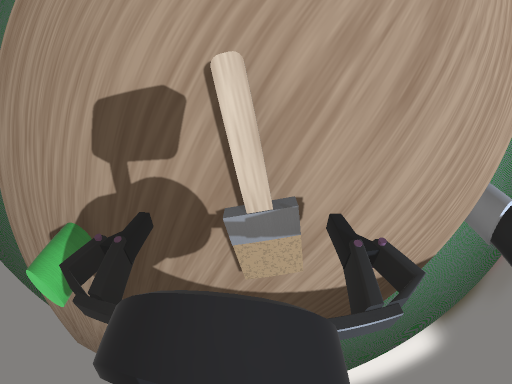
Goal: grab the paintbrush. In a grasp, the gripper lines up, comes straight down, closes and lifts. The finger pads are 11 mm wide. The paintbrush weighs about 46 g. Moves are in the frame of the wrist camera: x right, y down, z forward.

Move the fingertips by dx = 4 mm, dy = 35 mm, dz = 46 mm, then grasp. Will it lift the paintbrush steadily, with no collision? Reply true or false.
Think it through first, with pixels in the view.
Open fingertips: [184, 252] and [311, 253]
Their height above the table: 8 mm
Way in: clear.
The fingers overlap it by 4 mm from their tips.
Width at the pads: 51 mm
Once gripped, the pads press on it head-on.
Weight: about 46 g
Center of mass: [260, 211], 44 mm horizontally from the middle of where it's gripped
The pads can hold that.
Answer: true
